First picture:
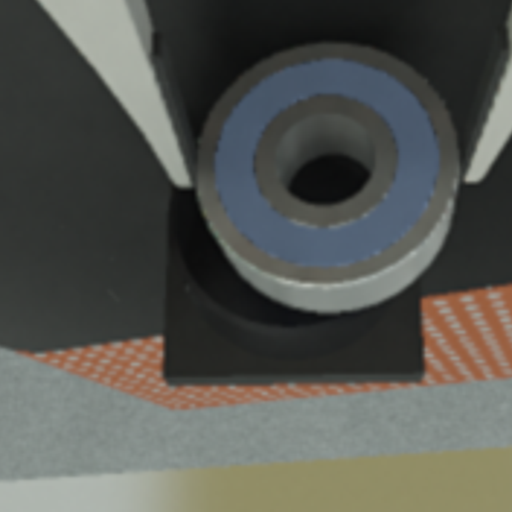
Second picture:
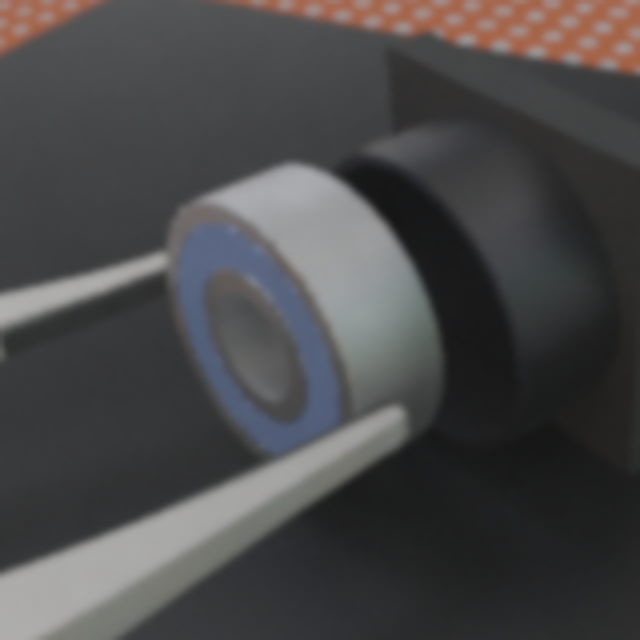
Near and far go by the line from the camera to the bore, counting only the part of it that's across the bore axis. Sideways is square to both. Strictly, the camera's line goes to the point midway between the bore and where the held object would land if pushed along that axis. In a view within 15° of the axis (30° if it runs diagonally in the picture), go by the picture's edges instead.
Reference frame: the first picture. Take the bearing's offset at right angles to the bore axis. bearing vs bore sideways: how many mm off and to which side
7 mm, right

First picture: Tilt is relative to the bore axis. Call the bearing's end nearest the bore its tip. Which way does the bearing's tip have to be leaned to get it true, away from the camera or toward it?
Toward

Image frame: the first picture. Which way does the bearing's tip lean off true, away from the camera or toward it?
Away

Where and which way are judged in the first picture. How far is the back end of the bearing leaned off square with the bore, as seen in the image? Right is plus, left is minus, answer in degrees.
-5.3°

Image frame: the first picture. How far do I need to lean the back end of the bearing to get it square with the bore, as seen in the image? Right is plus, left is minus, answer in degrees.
5.3°

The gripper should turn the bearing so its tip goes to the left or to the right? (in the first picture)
So the tip goes to the left.
